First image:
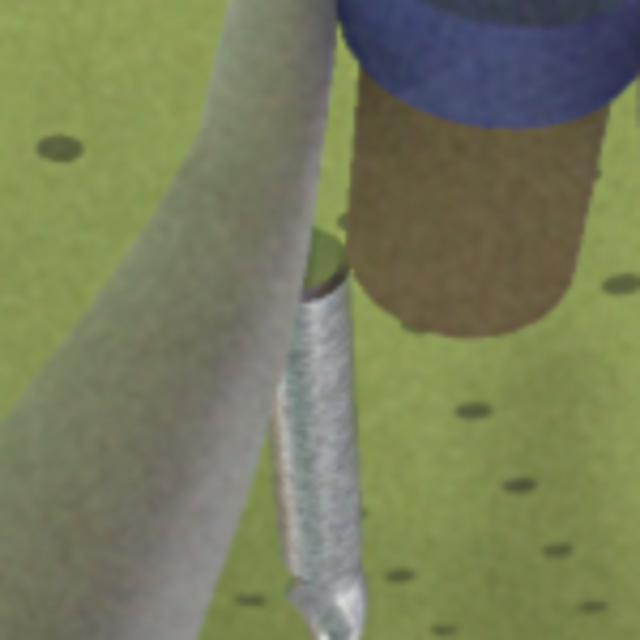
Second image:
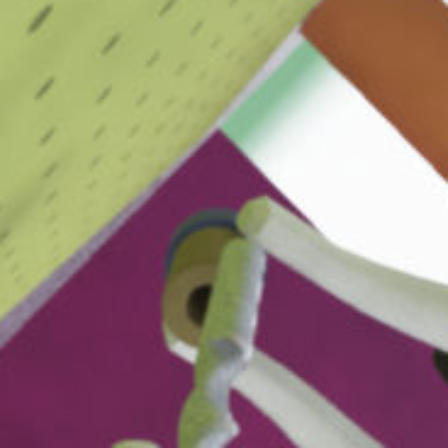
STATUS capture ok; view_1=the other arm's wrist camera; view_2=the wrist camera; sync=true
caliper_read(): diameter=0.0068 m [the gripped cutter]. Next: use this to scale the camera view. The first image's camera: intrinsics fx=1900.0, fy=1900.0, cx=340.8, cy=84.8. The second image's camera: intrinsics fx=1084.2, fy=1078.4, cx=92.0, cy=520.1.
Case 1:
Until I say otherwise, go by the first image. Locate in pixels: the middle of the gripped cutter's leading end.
[299, 257]

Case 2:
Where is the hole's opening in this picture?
[460, 249]

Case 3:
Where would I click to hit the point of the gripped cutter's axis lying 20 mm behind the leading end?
[313, 434]

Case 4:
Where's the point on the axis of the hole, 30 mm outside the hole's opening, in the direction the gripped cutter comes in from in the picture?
[423, 502]

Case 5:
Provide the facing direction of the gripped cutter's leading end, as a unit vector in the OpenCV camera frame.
[-0.04, -0.72, -0.70]

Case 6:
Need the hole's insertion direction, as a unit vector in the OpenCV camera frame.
[0.05, -0.70, -0.71]

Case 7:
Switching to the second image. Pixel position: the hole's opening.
[207, 307]

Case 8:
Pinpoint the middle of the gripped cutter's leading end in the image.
[243, 257]

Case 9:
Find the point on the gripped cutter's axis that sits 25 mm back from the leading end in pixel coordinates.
[229, 324]

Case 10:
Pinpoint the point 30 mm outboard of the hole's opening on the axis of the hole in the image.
[195, 377]

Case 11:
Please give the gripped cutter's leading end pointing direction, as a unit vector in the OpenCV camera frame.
[0.18, -0.56, 0.81]

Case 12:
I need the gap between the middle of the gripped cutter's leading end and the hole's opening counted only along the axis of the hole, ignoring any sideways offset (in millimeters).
3.3 mm

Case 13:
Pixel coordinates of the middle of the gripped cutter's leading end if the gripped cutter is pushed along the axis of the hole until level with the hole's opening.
[243, 251]

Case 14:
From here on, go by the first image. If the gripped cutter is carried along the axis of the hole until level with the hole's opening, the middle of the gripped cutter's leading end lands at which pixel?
[301, 225]

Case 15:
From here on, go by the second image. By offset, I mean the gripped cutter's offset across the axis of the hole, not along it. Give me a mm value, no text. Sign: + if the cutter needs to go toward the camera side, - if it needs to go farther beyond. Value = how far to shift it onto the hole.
-9.6

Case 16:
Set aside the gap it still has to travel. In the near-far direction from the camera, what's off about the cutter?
It's too near the camera.

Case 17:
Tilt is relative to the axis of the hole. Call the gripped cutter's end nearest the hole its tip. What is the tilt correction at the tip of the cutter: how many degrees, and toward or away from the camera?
5° away from the camera

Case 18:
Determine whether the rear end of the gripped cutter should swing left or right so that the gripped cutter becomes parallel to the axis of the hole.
Right

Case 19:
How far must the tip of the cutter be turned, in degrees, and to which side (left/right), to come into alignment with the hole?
2 degrees, left
